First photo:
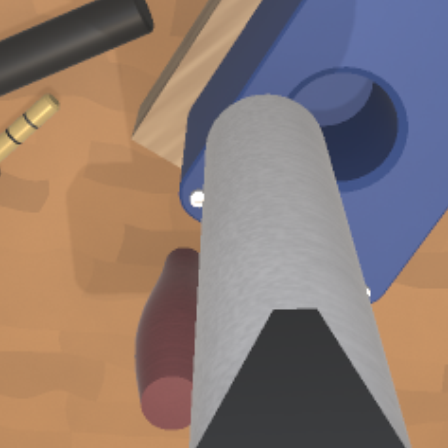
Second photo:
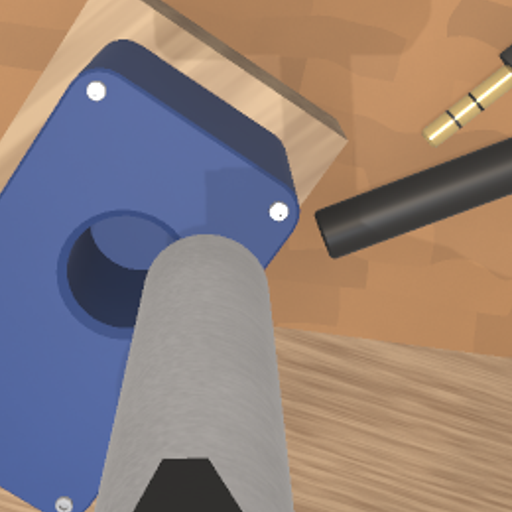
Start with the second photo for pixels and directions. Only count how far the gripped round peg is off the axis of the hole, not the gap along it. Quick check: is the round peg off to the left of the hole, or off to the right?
It's off to the right.
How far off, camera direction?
3 mm too close to the camera.
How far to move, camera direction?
3 mm away from the camera.
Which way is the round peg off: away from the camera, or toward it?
toward
